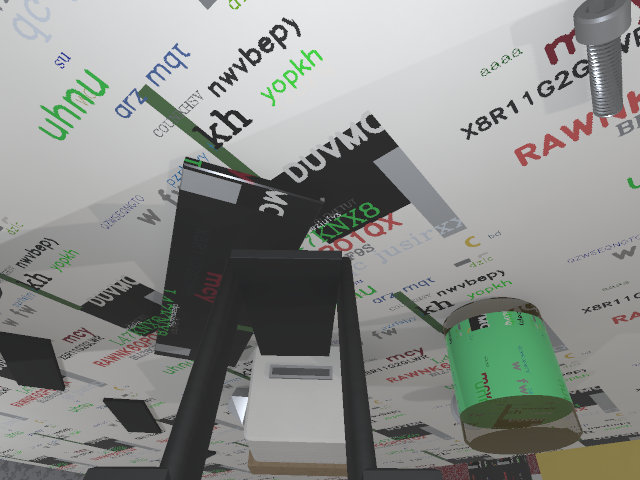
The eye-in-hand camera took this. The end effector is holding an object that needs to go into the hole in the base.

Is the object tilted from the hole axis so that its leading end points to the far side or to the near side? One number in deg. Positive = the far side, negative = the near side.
7
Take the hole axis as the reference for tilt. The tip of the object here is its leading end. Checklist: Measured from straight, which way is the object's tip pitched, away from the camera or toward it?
The tip is pitched 7° away from the camera.
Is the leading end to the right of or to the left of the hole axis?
Left
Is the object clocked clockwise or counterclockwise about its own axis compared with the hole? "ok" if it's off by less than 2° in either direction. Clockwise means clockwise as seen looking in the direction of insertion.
ok
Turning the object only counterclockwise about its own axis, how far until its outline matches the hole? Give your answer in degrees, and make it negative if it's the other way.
-1
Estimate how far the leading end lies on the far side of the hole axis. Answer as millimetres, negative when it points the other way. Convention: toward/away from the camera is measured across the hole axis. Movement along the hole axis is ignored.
-12
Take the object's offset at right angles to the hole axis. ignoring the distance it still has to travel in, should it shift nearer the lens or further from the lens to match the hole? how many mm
further from the lens, 12 mm
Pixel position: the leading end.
[295, 353]
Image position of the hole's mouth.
[301, 371]
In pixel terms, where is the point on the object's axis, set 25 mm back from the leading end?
[293, 335]
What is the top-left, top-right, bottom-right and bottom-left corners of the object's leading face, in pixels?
[261, 349], [329, 350], [329, 356], [261, 355]
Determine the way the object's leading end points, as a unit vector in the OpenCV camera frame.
[-0.02, 0.54, 0.84]
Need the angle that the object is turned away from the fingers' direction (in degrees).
64
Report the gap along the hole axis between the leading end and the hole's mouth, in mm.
53
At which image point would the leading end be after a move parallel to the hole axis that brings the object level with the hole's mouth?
[297, 391]
